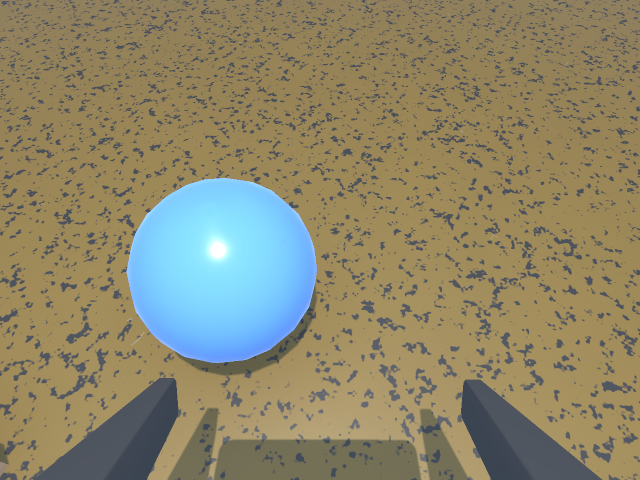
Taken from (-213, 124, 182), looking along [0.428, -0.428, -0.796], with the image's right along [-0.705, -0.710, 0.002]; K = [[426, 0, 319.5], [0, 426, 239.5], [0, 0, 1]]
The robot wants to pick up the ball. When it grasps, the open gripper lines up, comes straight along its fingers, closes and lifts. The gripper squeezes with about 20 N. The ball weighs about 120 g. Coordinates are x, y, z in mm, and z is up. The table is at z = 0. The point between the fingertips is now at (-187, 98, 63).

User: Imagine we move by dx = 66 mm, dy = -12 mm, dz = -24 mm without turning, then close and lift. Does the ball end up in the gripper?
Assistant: Yes.

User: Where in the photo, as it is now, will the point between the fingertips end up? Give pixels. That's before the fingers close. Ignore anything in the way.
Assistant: (223, 272)
